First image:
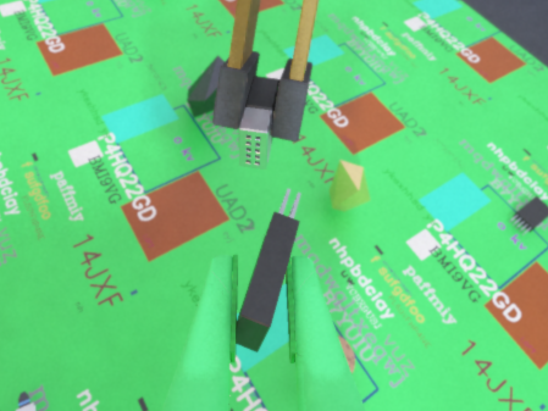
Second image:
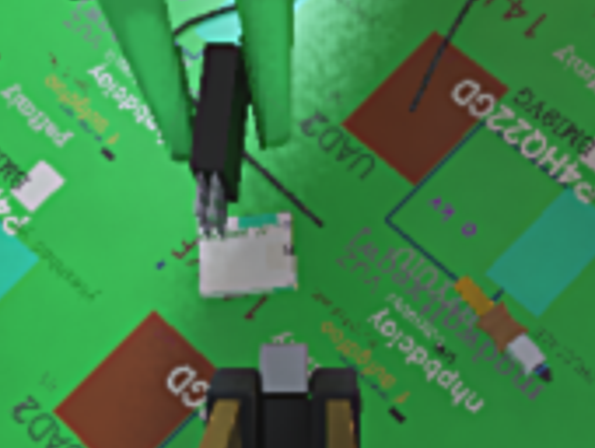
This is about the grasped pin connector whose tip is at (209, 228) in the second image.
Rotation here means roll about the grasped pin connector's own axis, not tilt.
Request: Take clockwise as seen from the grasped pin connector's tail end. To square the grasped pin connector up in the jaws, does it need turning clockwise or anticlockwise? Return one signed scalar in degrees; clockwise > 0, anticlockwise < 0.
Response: -10
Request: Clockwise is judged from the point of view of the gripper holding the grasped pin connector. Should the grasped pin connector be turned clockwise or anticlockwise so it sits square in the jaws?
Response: Anticlockwise
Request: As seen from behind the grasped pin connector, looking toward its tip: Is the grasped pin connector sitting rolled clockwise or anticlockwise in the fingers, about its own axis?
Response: Clockwise
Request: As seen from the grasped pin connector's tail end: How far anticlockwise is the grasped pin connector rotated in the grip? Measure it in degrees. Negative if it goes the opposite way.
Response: -10
